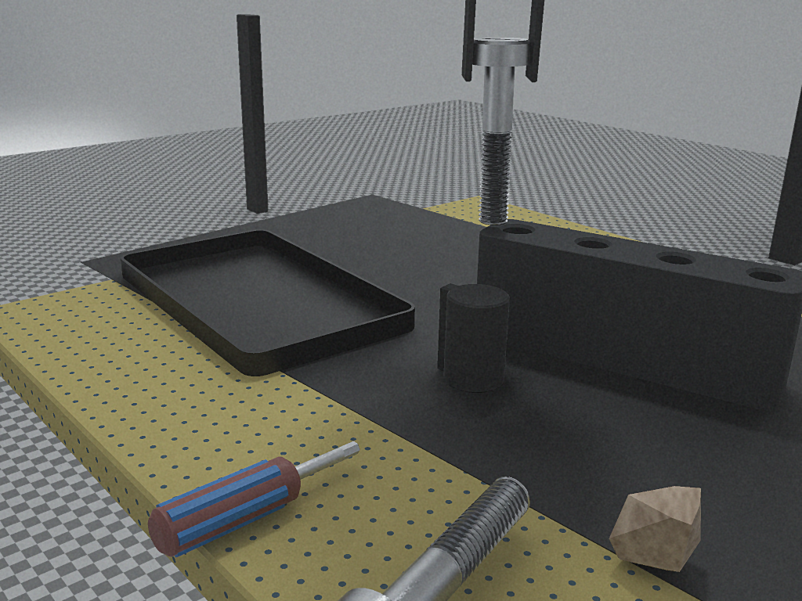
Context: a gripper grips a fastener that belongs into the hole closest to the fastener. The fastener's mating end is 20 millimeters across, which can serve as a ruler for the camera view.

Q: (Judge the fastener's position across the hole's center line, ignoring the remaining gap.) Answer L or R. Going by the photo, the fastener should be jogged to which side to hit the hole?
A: R

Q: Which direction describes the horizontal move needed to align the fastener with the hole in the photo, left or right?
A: Right
